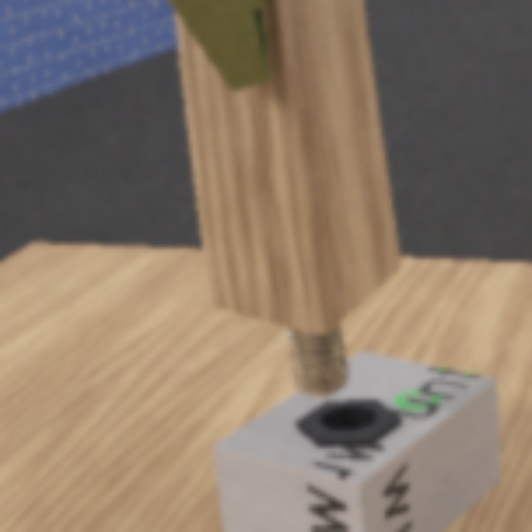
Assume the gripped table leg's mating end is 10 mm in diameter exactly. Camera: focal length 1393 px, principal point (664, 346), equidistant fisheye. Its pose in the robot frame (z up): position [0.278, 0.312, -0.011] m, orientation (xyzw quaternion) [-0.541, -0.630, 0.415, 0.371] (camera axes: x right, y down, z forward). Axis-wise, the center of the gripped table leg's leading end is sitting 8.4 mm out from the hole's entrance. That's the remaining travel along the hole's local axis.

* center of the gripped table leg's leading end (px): (322, 382)
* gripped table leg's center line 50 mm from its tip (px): (284, 127)
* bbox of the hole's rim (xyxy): [319, 406, 377, 431]
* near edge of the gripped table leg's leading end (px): (323, 397)
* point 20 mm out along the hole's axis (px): (340, 316)
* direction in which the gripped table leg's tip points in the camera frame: [0.00, 0.83, 0.56]
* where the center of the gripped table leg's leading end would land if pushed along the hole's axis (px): (326, 424)

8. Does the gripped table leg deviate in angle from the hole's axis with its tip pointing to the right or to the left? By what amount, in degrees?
right, 3.6°

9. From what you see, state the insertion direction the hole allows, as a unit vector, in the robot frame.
[0.00, 0.00, -1.00]

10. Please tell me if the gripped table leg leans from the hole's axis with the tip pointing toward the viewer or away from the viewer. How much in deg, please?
away, 10.9°

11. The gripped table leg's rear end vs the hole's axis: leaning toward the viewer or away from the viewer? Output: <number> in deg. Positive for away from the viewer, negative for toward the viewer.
-10.9

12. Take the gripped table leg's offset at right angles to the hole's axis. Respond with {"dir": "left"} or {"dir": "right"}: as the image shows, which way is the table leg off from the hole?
{"dir": "left"}

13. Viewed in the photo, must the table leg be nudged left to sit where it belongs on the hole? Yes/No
No

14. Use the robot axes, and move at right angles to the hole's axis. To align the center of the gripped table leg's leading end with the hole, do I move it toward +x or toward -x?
-x
